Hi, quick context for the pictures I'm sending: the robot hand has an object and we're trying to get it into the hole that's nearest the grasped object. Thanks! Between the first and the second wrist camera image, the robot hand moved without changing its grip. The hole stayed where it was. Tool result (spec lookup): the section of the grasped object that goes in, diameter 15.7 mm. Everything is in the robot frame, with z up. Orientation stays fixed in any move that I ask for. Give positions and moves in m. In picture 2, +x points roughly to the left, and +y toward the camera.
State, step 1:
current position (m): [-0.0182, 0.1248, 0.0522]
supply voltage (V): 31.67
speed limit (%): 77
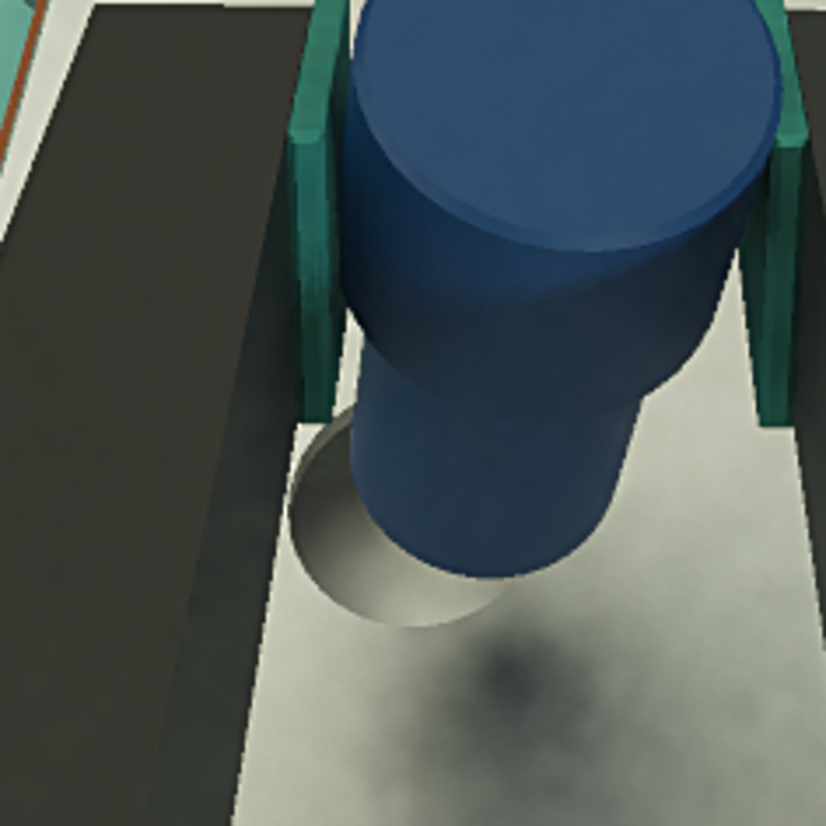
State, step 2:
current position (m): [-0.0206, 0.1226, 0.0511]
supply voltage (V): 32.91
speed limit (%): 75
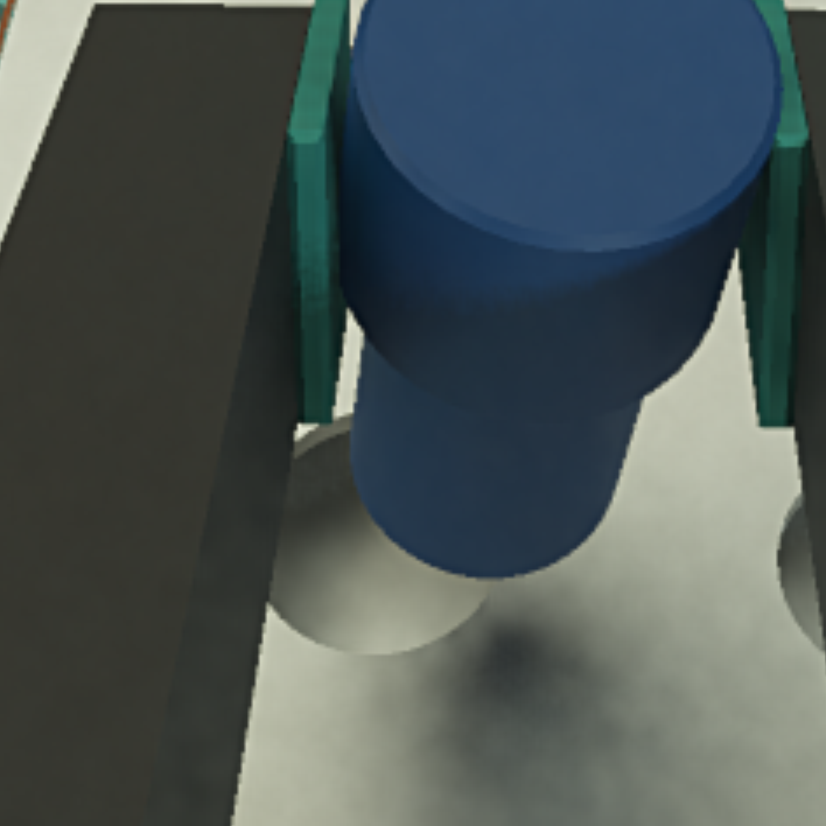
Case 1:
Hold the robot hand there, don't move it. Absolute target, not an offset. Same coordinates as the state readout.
[-0.0206, 0.1226, 0.0511]
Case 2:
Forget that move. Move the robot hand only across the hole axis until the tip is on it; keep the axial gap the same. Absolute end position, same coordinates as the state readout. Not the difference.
[-0.0140, 0.1210, 0.0511]
